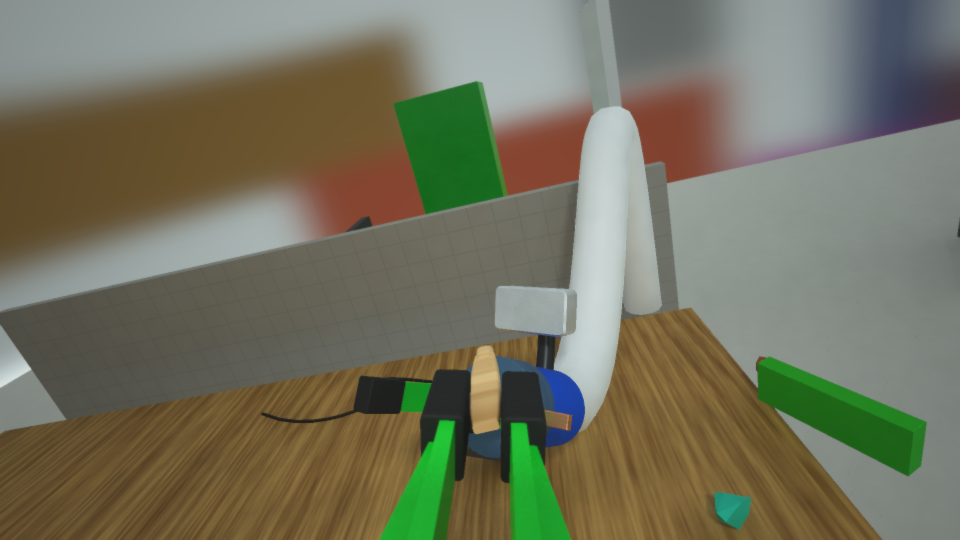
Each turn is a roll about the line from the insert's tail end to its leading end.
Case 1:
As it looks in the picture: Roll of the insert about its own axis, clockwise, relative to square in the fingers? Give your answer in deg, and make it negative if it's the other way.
-15
